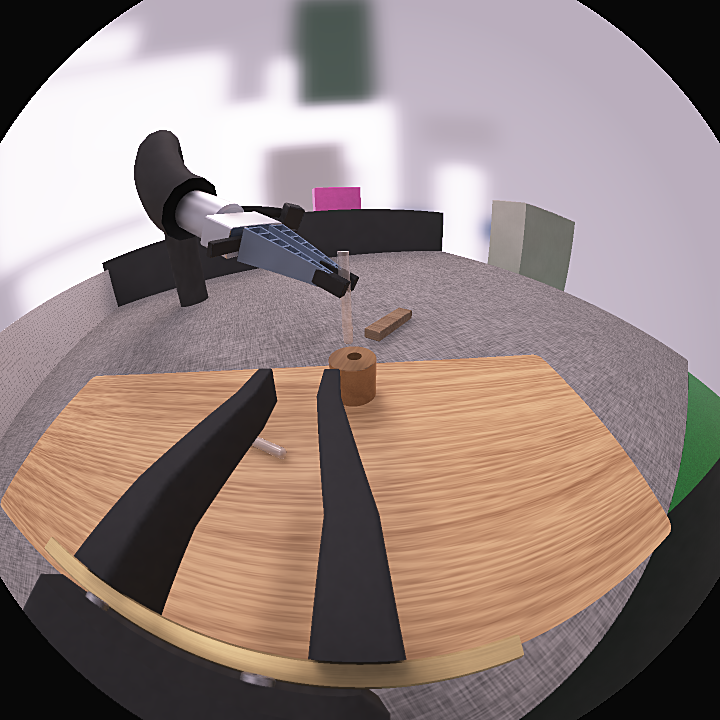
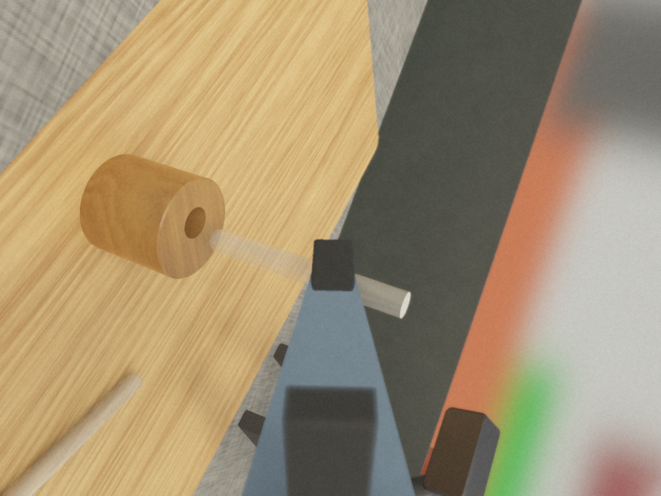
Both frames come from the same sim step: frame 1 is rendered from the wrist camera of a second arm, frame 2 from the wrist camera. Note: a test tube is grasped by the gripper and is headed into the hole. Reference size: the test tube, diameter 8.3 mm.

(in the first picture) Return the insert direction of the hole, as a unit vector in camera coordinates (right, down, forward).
[0.03, 0.85, 0.52]
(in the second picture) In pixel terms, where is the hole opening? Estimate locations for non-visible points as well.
[195, 223]
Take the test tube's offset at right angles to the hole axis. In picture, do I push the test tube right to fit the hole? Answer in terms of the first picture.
Yes
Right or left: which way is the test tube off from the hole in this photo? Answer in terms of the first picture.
It's off to the left.
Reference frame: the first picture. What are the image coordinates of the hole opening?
[354, 356]
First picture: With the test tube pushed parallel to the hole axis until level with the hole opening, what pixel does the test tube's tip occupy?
[349, 355]
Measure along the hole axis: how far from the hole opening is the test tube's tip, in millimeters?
11 mm
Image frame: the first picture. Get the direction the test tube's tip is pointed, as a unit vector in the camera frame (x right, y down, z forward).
[0.04, 0.88, 0.48]
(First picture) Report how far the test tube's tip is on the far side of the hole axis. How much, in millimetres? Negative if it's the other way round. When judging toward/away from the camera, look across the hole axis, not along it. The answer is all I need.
2
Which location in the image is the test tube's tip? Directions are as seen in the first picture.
[348, 343]
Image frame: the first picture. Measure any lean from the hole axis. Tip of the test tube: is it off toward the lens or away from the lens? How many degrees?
Toward the lens, 3°
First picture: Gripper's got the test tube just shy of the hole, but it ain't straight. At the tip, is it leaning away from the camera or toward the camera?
Toward
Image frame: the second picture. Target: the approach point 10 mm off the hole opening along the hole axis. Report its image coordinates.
[217, 230]
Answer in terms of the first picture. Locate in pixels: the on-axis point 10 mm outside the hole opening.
[353, 345]
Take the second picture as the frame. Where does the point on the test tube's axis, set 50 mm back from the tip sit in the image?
[336, 281]
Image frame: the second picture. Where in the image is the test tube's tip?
[211, 237]
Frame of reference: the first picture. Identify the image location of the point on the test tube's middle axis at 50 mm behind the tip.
[344, 282]
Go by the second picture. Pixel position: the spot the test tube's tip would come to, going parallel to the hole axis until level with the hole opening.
[187, 229]
